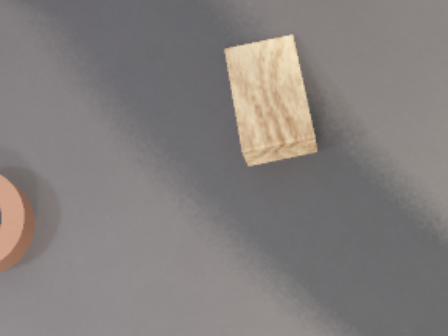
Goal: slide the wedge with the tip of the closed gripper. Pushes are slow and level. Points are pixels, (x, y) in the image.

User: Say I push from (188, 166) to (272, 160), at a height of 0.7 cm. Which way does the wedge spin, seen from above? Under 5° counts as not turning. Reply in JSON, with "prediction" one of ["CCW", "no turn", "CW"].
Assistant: {"prediction": "CCW"}
